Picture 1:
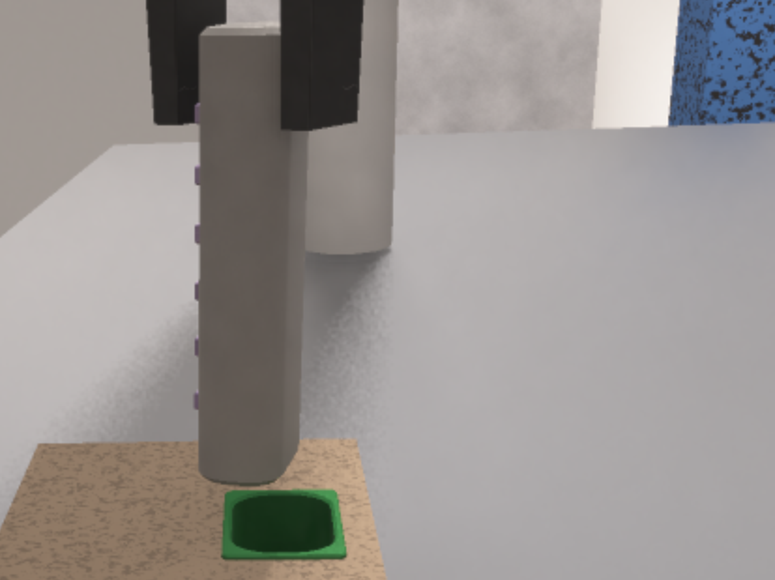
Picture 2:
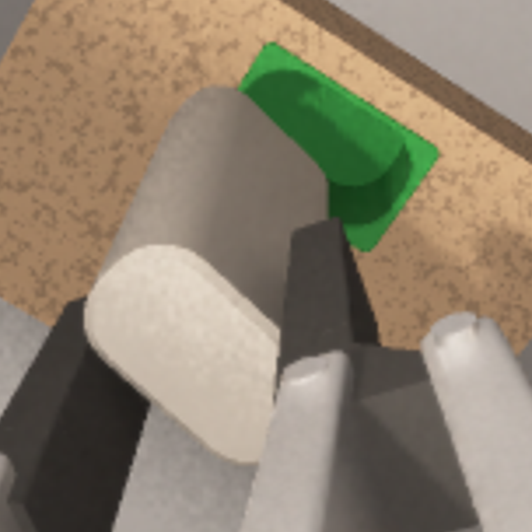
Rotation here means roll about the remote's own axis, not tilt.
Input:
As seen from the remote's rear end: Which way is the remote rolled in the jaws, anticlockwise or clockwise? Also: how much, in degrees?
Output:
Anticlockwise, 26°
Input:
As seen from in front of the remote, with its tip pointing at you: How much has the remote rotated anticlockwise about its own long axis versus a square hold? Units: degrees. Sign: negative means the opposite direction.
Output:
-26
